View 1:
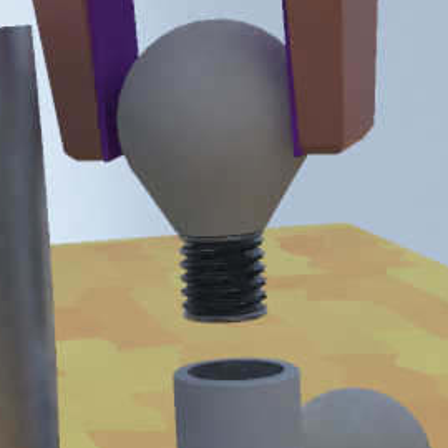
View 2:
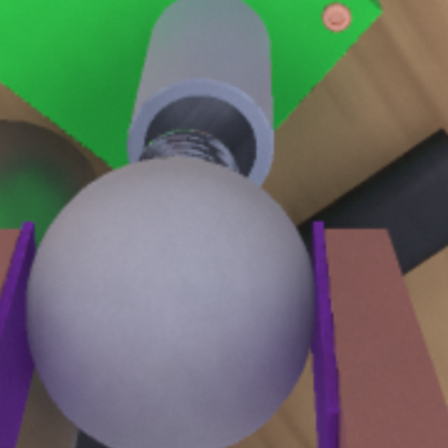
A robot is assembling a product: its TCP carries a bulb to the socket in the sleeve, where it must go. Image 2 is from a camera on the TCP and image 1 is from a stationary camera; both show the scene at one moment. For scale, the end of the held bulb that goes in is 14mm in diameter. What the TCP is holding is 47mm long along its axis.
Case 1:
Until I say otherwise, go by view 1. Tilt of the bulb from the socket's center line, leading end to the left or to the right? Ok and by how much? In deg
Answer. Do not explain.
0 degrees
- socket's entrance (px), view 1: (235, 370)
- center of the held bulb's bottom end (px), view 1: (224, 315)
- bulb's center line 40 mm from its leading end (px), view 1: (212, 67)
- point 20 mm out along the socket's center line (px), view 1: (229, 248)
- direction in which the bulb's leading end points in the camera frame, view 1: [0.08, 0.99, 0.15]
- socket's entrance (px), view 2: (200, 148)
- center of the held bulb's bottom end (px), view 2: (186, 176)
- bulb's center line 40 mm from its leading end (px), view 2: (167, 345)
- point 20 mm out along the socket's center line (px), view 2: (193, 214)
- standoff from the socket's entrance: 0.0089 m
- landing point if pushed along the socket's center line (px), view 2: (189, 148)
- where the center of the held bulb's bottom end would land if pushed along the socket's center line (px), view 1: (227, 369)
